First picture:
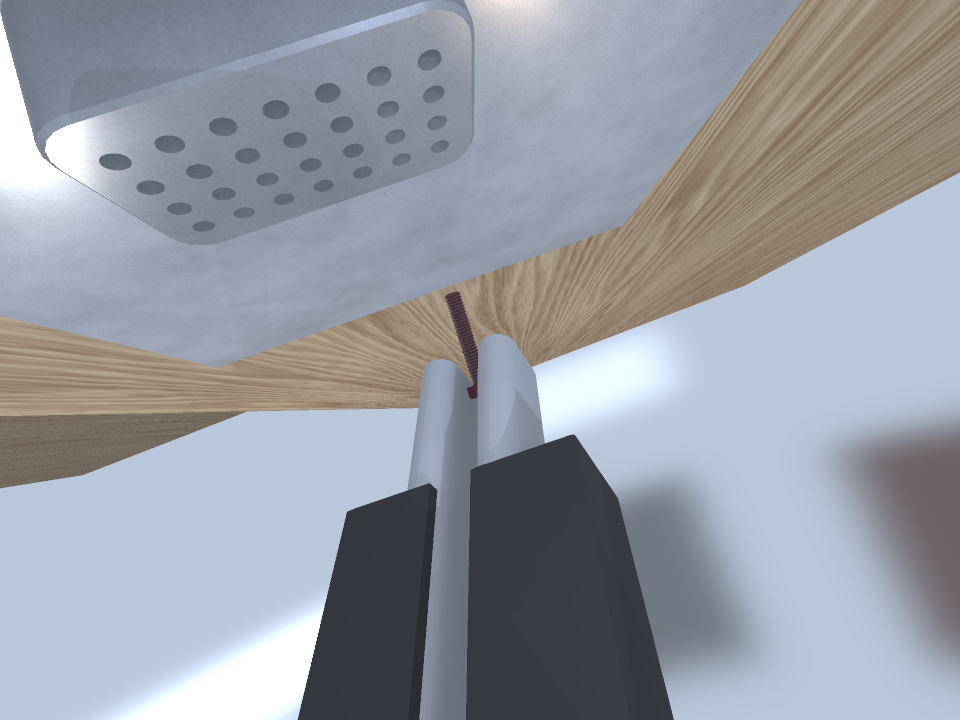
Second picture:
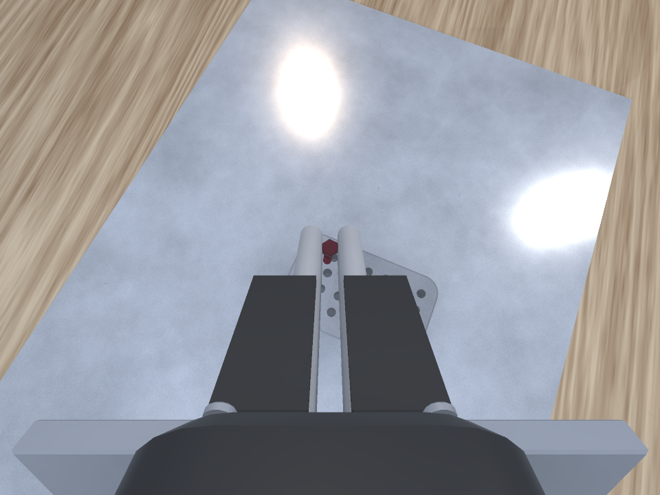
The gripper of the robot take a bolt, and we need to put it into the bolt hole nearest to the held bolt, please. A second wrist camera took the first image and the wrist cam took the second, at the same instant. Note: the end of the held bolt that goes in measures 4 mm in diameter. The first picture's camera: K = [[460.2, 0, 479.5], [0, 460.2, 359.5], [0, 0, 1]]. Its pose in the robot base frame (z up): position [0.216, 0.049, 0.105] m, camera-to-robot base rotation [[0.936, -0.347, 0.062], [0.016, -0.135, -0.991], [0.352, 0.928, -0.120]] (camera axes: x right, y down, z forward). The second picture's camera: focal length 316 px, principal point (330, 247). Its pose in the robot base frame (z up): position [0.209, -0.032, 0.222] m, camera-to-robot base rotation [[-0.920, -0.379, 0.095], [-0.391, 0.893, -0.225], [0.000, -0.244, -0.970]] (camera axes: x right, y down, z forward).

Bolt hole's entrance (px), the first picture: (395, 136)
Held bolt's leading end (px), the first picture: (452, 294)
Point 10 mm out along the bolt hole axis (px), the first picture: (408, 170)
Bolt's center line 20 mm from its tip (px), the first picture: (477, 372)
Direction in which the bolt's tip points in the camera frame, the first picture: [-0.30, -0.95, 0.10]
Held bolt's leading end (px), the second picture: (327, 260)
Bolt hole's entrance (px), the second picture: (327, 272)
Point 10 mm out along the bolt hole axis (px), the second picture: (327, 270)
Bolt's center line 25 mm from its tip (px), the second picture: (330, 247)
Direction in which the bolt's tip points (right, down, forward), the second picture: [-0.06, 0.24, 0.97]
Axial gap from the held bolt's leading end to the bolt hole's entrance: 45 mm
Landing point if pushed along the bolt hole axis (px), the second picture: (327, 275)
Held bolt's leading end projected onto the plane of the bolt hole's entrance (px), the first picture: (391, 134)

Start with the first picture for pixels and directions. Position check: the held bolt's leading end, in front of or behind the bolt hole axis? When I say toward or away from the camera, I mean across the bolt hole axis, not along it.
In front

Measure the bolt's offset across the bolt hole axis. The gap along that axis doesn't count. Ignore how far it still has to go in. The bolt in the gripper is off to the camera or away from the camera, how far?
To the camera, 1 mm.

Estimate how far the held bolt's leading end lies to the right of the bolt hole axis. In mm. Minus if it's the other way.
-1

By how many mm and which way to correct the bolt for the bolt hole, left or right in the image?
1 mm right

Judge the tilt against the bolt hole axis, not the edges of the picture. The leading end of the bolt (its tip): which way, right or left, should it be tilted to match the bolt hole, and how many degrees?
Left, 3.0°

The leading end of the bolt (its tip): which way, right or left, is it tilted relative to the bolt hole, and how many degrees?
Right, 3.0°
